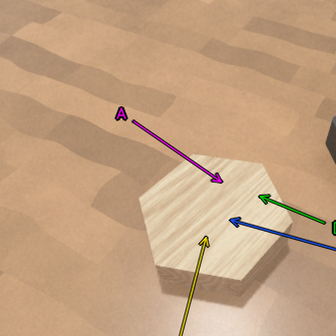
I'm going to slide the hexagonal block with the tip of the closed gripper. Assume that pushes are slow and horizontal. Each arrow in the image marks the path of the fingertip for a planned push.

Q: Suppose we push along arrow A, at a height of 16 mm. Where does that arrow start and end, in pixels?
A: From (133, 121) to (221, 181)

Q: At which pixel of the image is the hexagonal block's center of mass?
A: (214, 220)

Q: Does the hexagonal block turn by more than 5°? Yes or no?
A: Yes
